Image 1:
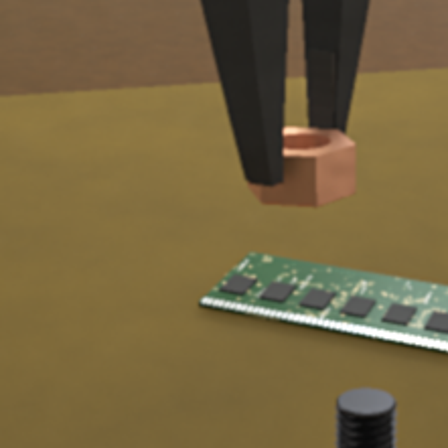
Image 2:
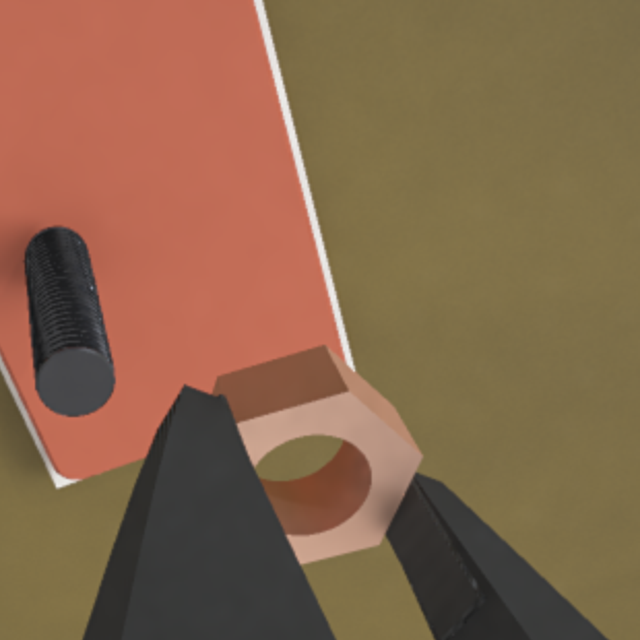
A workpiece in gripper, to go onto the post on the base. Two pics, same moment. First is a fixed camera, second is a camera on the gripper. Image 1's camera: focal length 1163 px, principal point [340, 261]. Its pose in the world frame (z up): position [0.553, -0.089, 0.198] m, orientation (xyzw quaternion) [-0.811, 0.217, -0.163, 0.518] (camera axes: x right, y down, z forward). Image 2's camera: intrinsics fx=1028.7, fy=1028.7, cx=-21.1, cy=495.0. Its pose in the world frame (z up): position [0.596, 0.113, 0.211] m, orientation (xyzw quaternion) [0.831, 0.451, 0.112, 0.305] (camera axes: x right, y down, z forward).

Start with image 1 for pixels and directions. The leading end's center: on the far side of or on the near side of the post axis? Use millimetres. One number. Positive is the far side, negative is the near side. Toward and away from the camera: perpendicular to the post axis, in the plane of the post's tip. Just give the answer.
+20

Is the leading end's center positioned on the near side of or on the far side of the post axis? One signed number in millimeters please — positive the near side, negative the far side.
-20

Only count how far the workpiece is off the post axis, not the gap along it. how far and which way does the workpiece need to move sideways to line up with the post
13 mm right

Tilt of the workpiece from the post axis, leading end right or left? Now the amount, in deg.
Right, 1°

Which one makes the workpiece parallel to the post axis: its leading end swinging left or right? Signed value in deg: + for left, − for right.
+1
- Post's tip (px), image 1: [366, 400]
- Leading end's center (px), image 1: [301, 191]
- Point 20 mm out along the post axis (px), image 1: [367, 303]
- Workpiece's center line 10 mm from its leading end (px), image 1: [300, 142]
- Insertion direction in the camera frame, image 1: [-0.01, 0.94, 0.33]
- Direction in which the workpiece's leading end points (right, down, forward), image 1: [0.01, 0.93, 0.36]
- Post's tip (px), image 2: [75, 384]
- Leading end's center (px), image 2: [287, 434]
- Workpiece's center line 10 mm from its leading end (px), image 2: [308, 485]
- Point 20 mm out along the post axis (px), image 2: [87, 460]
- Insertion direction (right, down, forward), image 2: [0.00, -0.58, 0.81]
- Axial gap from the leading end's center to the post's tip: 36 mm
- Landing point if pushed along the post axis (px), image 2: [223, 294]
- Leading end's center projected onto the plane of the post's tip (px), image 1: [302, 357]

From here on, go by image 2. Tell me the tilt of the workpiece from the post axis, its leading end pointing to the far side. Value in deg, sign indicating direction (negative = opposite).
+2
